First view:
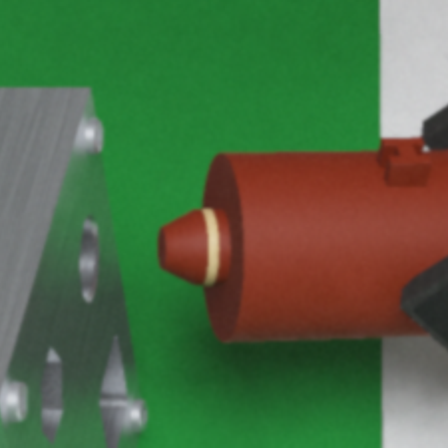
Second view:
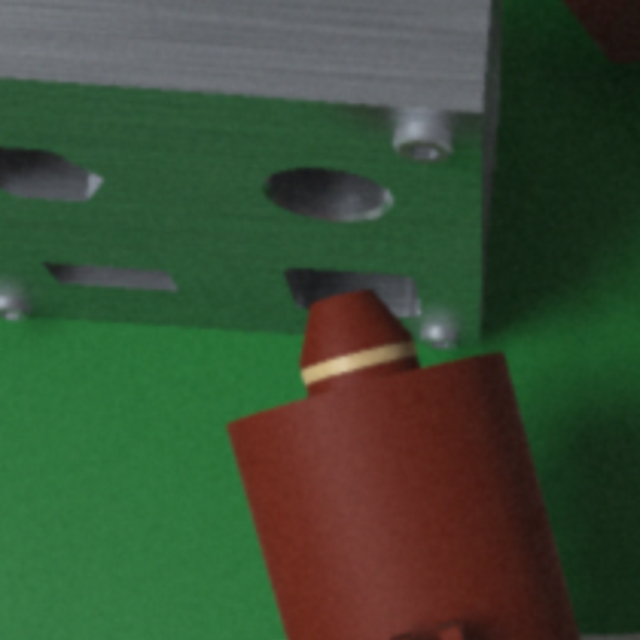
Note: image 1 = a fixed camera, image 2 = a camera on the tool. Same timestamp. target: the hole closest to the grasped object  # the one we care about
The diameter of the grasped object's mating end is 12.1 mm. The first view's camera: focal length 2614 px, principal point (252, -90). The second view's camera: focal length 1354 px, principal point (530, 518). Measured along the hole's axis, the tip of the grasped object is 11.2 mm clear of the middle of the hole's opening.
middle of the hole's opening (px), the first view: (89, 258)
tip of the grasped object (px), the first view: (161, 248)
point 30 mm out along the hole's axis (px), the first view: (277, 260)
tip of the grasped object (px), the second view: (341, 298)
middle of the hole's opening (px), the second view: (328, 195)
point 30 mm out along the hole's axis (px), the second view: (302, 473)
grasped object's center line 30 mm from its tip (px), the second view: (417, 574)
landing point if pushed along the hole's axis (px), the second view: (350, 196)
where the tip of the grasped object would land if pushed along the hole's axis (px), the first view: (92, 247)
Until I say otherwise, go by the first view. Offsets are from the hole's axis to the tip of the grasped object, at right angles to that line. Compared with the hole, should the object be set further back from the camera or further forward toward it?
Further forward
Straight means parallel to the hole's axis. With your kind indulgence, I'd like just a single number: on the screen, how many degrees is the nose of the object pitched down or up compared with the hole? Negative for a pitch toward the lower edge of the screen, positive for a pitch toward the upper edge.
-2°
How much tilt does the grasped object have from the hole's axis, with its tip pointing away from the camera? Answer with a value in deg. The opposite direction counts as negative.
-23
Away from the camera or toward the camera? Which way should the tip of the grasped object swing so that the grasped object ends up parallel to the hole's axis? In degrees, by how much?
away, 23 degrees
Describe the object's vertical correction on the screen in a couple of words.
Move it down
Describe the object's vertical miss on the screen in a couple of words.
Too far up
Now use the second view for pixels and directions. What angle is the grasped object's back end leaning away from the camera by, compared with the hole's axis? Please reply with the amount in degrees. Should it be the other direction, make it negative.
12
